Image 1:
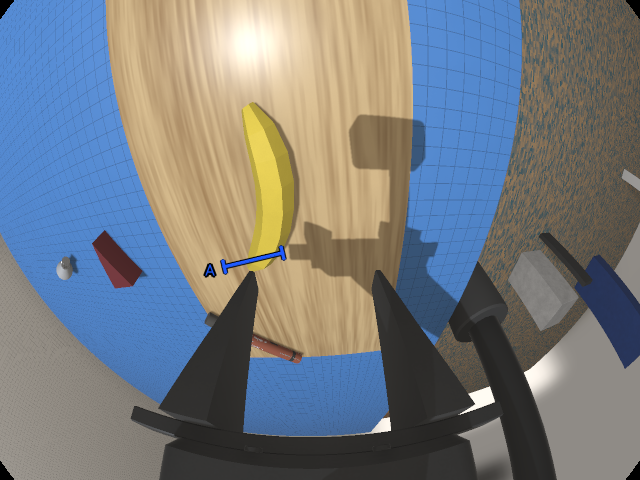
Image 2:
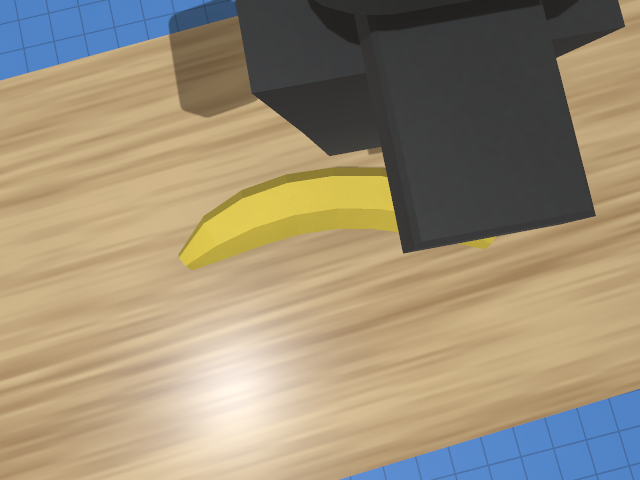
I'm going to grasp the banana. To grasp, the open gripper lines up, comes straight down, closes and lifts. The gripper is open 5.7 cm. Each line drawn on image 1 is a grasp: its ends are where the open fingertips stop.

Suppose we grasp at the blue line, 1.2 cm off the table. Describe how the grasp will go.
A finger hits the banana on the way in.
